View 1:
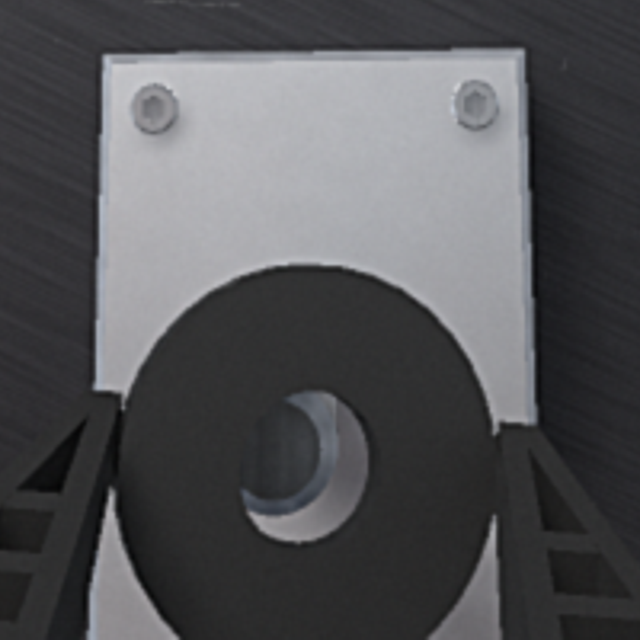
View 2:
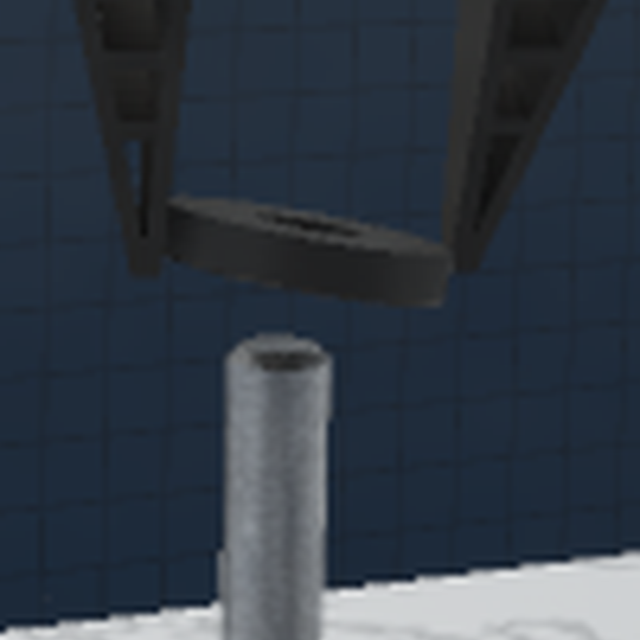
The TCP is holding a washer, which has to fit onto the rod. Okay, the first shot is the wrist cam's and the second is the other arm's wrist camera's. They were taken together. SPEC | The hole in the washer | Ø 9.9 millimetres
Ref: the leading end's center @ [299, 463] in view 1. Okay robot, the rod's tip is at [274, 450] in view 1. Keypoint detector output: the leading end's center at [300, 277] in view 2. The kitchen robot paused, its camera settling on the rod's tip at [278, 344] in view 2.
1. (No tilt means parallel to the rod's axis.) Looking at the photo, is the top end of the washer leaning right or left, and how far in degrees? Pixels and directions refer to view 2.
Right, 9°
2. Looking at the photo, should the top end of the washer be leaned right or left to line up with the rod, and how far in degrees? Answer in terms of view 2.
Left, 9°
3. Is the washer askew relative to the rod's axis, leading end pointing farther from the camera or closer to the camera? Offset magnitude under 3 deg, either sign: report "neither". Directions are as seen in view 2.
closer
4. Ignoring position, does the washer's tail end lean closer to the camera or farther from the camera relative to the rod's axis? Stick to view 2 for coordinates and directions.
farther
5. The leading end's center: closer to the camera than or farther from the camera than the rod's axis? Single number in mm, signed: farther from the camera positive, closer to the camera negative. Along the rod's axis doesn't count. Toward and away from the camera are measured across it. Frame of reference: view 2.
0.6
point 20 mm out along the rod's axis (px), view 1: [268, 504]
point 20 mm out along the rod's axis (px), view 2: [284, 127]
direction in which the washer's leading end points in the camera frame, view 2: [-0.18, 0.98, 0.01]
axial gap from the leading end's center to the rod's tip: 6.1 mm
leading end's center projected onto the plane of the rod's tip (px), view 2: [298, 343]
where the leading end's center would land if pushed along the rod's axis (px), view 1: [300, 448]
